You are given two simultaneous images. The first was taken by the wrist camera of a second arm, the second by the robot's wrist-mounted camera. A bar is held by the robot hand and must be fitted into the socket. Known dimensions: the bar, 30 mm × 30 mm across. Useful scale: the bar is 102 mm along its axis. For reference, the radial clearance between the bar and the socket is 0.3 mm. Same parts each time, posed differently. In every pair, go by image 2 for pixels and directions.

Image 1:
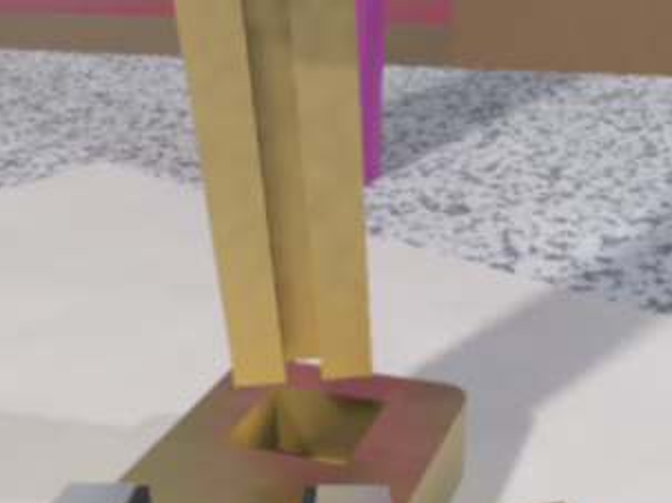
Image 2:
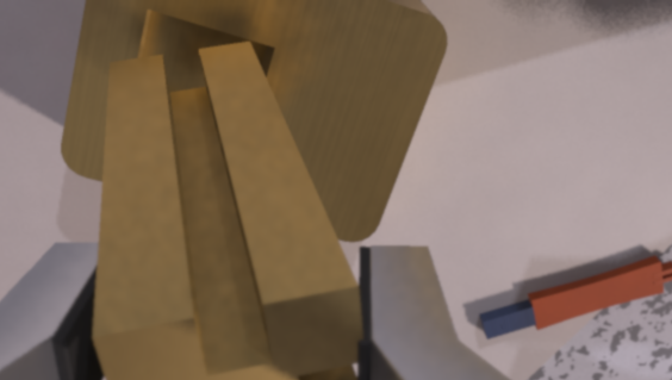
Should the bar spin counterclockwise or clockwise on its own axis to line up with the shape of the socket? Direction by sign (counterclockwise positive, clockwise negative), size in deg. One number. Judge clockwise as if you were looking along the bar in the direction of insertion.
-24
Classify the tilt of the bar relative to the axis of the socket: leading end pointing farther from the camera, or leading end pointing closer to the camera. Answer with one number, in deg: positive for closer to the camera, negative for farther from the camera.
0
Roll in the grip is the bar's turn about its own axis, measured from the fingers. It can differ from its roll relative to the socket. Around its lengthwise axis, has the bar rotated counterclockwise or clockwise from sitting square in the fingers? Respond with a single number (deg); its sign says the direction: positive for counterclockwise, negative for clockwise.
+5
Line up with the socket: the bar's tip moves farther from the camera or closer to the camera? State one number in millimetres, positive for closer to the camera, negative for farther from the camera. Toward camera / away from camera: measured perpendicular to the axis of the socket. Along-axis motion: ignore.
0
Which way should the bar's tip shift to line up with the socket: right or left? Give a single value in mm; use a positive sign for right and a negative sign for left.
0

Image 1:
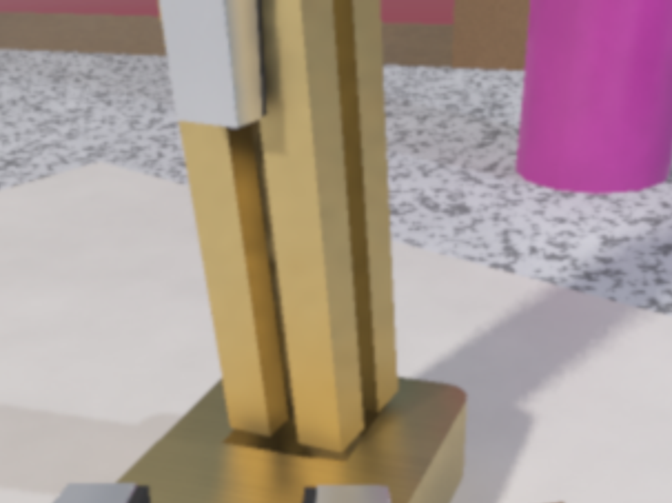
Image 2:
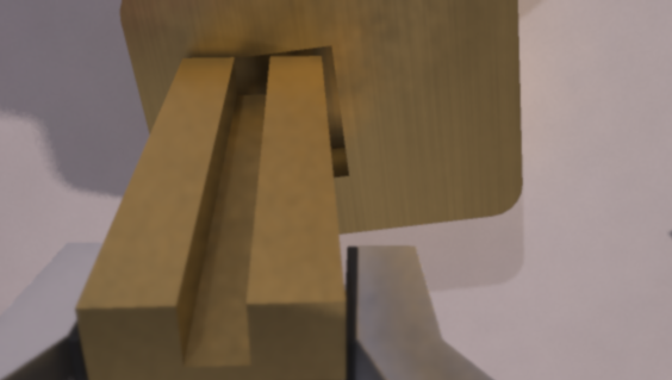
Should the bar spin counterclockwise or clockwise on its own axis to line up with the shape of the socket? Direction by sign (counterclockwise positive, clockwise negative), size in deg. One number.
+7
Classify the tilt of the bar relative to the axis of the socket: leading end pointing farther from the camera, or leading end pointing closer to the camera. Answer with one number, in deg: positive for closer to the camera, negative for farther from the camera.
+1
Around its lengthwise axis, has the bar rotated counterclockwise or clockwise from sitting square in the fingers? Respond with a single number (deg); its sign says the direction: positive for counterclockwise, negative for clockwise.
0
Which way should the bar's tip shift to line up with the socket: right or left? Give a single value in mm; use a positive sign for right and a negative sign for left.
+4

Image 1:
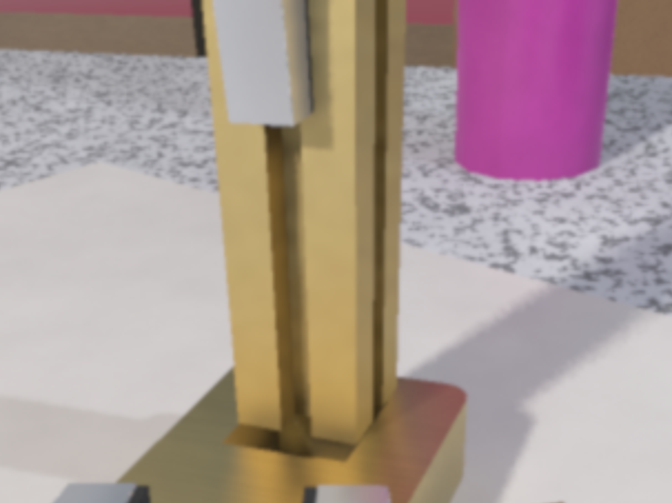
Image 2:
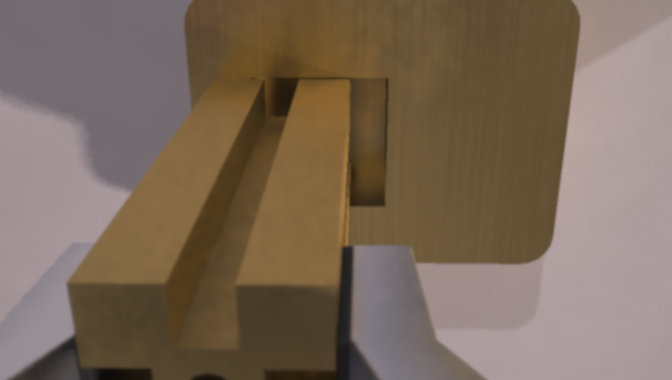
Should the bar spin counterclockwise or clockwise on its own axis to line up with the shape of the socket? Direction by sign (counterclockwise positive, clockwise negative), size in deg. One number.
0
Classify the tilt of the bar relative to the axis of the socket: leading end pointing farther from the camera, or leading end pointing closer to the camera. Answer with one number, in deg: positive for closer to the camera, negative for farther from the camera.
-1
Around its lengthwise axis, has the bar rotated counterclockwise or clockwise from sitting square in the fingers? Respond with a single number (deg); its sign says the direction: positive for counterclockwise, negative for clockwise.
0
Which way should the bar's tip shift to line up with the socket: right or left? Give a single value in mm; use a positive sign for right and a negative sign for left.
+8

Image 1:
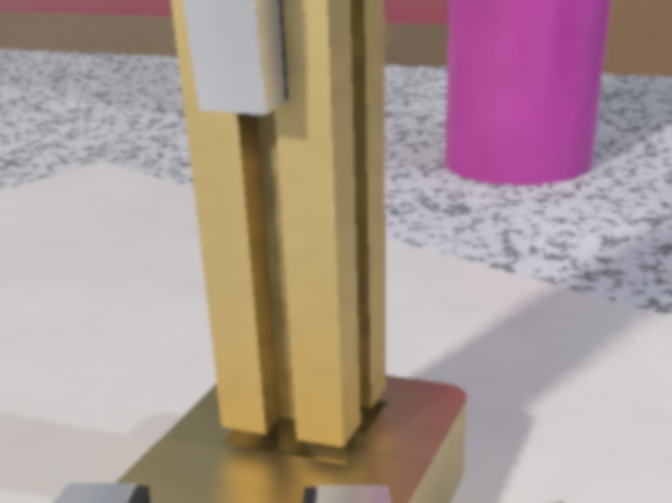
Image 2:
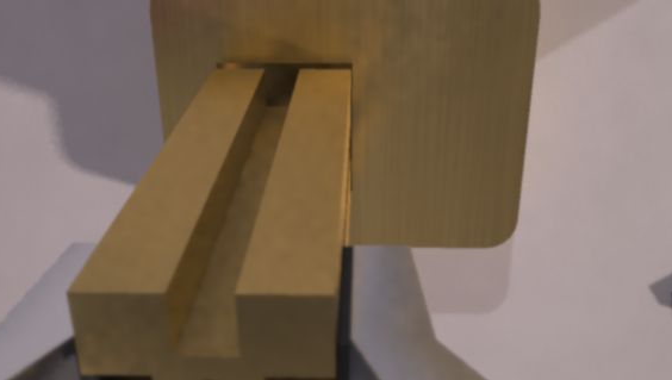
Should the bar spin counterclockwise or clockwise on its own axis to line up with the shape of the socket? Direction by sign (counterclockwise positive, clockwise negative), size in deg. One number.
0
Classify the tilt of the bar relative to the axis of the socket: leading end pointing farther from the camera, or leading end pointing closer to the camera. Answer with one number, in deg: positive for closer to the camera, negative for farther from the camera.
0
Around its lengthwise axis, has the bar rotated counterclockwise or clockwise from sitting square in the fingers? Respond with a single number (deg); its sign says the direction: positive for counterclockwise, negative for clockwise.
0
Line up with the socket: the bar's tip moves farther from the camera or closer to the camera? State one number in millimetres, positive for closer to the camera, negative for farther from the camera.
0
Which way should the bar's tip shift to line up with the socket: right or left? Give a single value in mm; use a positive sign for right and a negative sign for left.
0
